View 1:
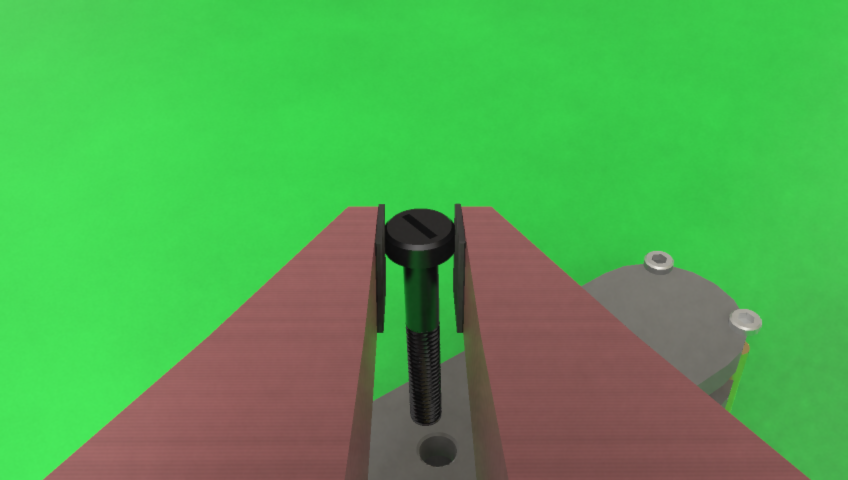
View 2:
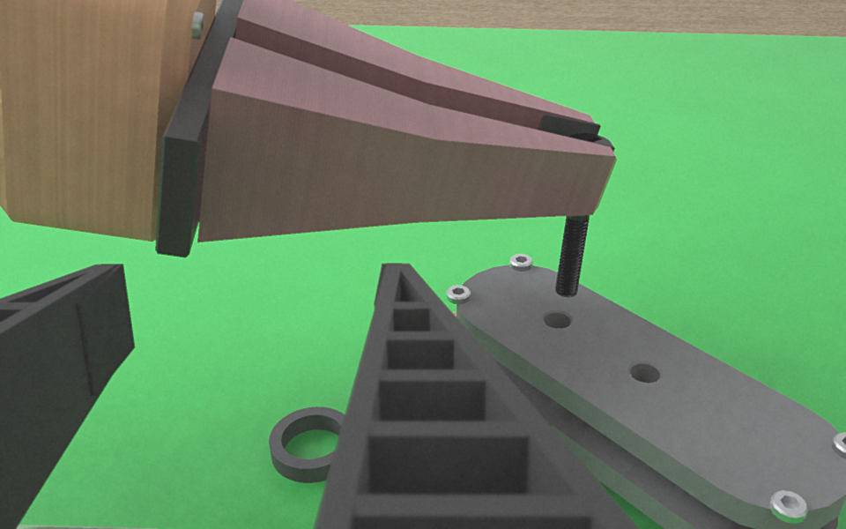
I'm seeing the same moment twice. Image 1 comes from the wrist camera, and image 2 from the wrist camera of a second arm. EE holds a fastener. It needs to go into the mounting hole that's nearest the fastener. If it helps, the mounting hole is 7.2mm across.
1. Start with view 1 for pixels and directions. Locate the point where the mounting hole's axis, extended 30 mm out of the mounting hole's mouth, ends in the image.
[436, 337]
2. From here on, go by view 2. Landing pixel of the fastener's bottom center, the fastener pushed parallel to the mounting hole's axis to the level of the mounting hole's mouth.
[564, 314]
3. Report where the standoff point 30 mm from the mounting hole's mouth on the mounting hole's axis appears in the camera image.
[565, 220]
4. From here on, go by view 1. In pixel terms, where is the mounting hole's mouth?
[437, 449]
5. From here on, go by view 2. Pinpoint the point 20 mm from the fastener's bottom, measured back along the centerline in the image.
[576, 225]
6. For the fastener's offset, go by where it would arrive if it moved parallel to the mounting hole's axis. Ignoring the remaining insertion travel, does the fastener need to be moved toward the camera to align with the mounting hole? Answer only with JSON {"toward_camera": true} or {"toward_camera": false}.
{"toward_camera": true}
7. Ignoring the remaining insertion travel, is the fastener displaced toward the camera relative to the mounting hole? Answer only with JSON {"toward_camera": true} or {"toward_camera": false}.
{"toward_camera": false}
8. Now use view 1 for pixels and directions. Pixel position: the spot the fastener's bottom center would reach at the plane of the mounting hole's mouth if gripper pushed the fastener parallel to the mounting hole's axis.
[426, 439]
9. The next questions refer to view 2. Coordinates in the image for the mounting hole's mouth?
[557, 319]
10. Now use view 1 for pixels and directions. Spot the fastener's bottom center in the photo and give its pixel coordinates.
[426, 415]
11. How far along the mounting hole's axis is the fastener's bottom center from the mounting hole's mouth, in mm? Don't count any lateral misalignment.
7 mm
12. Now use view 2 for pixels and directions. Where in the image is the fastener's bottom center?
[566, 291]
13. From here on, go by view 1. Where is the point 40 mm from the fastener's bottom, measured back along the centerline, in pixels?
[419, 239]
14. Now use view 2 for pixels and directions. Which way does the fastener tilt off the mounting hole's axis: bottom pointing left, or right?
left
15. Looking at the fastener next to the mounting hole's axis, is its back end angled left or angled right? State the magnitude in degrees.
right, 3°
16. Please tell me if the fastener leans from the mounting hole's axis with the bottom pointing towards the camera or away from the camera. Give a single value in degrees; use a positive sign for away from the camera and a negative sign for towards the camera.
-1
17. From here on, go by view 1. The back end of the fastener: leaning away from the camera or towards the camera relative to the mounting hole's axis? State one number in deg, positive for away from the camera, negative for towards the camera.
4
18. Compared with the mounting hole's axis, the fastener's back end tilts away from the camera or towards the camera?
away
